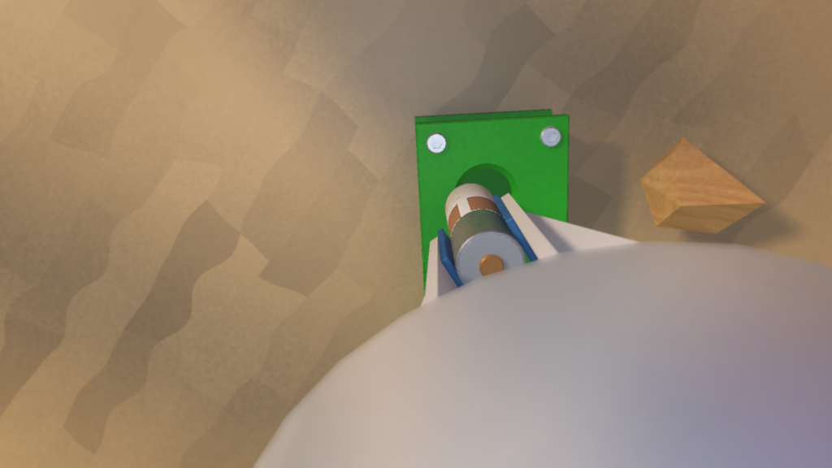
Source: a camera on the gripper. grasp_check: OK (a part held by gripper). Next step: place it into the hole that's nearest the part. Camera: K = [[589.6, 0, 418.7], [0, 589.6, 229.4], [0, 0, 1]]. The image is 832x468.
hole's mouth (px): (486, 195)
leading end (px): (470, 207)
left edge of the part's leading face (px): (445, 207)
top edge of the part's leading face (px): (470, 183)
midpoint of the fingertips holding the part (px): (480, 232)
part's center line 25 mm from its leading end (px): (478, 231)
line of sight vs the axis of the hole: 14°
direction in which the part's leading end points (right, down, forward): [0.00, -0.27, 0.96]
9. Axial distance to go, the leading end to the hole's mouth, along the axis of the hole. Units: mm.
Unclear from nearly end-on: roughly 0 to 17 mm. A look from the side would help.
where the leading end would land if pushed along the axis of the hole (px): (469, 206)
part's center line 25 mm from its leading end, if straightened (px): (480, 232)
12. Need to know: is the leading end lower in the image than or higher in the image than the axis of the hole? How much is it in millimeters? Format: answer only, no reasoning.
lower, 3 mm
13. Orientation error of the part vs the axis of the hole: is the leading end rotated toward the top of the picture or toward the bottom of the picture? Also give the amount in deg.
0°
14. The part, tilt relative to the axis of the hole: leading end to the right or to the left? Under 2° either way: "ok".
ok
